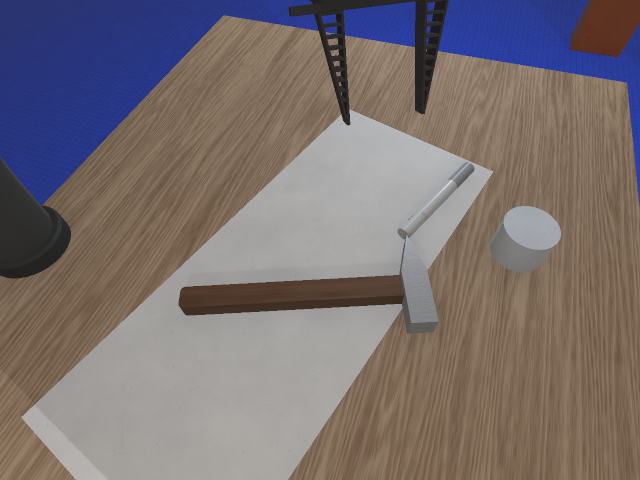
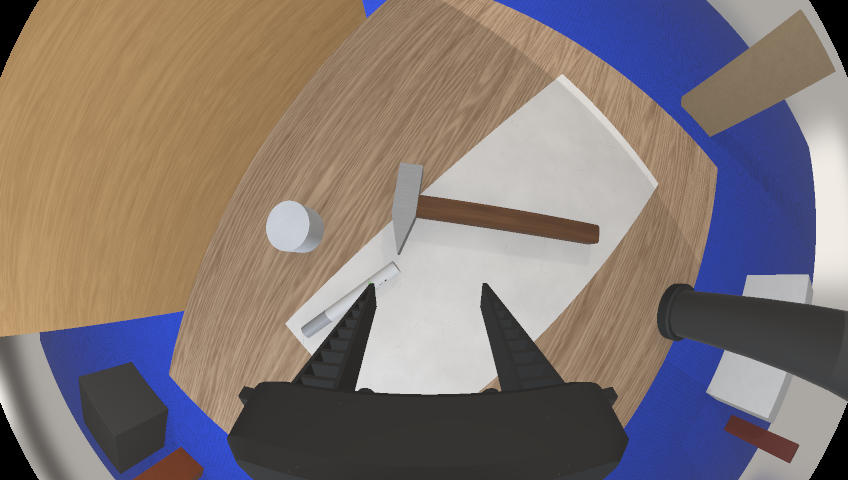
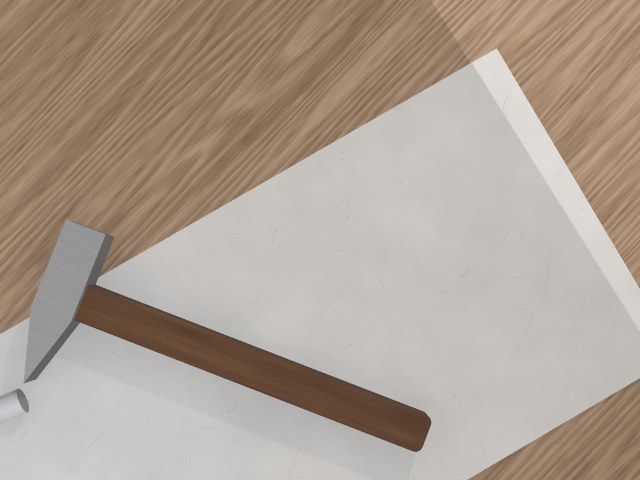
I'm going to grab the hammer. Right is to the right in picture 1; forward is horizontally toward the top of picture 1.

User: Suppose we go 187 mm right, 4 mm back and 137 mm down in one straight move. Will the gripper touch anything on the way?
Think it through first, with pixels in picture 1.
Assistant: Path of the gripper's tip: (383, 117) to (542, 218)
Height above the table: 166 mm to 29 mm
After 208 mm, a finger hits the cylinder at (504, 216).
Answer: Yes.
